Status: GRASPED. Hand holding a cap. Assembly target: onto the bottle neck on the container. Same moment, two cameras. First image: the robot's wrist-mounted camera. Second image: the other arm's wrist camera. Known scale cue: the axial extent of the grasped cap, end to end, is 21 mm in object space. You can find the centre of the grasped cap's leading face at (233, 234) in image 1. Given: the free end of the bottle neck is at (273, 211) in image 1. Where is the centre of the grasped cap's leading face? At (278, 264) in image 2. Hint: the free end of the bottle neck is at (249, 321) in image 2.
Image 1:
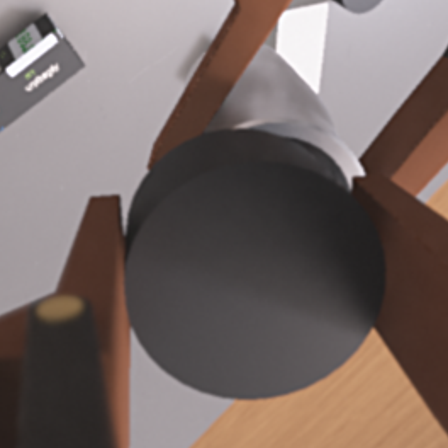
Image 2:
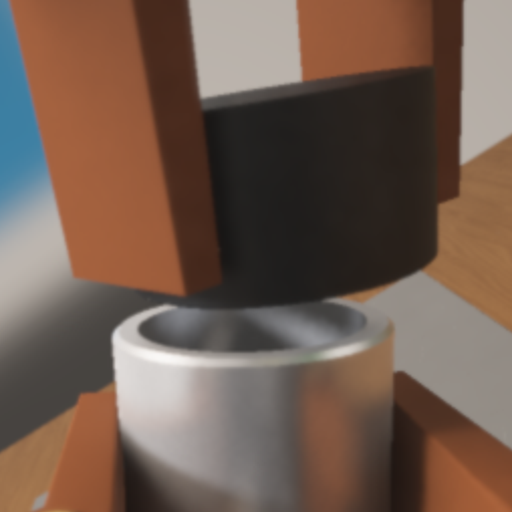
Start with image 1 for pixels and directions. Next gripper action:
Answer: Swing the cap's tail end 5° left, pivoting on its leading end. Shift the cap 8 mm right and 1 mm closer to the camera. Then push it straight on.
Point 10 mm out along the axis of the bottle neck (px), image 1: (279, 231)
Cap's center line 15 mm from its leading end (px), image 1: (247, 270)
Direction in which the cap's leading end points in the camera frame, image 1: [0.01, -0.31, 0.95]
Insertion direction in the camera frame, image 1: [0.10, -0.31, 0.94]
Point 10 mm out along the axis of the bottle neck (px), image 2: (247, 240)
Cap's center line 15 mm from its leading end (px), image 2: (267, 145)
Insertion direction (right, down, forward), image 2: [0.08, 0.95, 0.30]
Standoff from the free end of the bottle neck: 6 mm
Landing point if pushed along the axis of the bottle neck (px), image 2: (279, 308)
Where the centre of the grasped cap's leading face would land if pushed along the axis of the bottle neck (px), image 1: (232, 223)
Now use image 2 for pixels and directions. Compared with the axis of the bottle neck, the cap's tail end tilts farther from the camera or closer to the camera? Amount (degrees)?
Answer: 4° closer
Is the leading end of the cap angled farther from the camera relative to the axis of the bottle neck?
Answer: Yes
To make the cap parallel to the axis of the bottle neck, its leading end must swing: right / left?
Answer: Left
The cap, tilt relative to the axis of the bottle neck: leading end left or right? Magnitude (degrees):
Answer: 4° right
